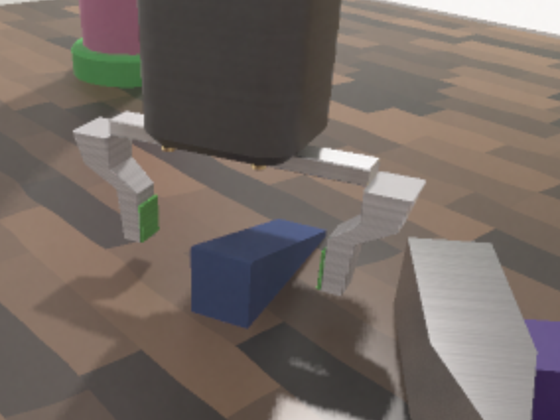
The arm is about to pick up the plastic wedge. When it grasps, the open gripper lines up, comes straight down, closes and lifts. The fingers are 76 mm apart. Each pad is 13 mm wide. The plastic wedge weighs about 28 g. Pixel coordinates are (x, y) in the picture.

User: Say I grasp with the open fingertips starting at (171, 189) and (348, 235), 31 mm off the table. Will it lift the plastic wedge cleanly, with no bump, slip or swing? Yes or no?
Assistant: No
